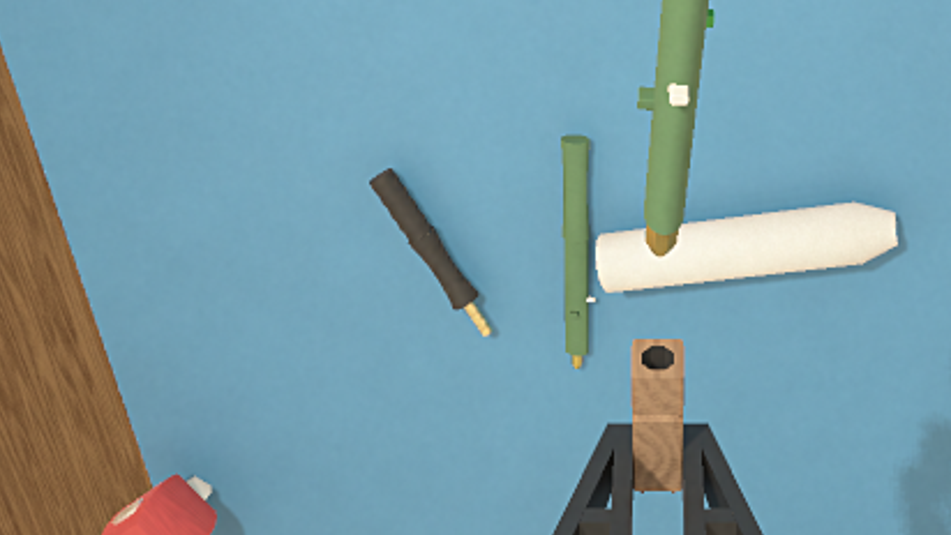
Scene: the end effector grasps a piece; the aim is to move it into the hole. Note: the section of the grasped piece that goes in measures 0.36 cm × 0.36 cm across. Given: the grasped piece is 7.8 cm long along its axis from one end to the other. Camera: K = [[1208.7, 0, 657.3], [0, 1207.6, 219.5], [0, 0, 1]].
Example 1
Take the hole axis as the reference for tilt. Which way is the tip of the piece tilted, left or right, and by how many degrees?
Left, 4 degrees
